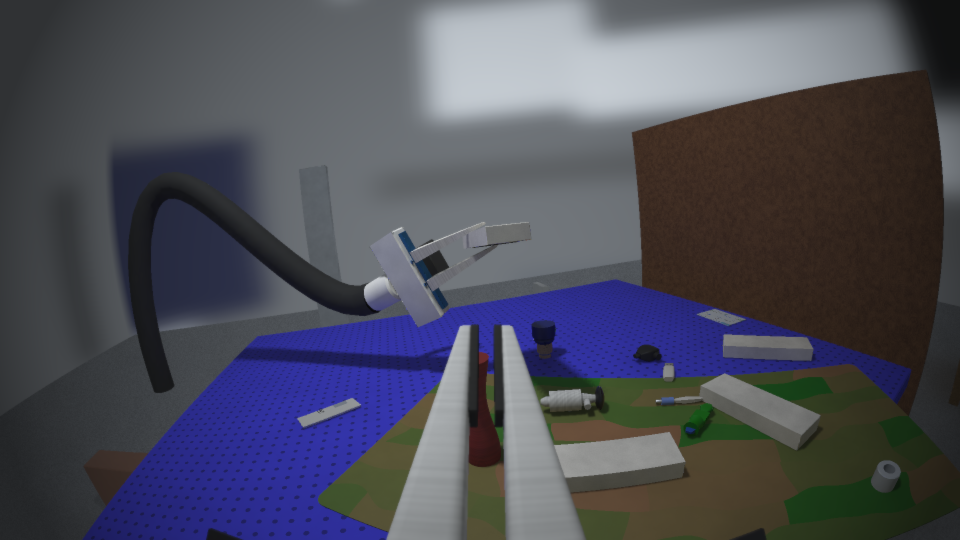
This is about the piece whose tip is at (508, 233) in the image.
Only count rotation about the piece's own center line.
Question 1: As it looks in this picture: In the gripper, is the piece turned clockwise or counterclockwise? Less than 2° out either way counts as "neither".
Clockwise

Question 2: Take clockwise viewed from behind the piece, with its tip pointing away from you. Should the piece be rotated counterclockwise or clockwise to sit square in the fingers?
Clockwise

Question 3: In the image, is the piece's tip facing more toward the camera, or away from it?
Toward

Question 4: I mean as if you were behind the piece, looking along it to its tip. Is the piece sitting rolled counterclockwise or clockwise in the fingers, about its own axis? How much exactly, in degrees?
Counterclockwise, 23°

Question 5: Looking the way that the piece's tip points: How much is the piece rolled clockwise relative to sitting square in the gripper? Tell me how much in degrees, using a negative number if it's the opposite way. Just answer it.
-23
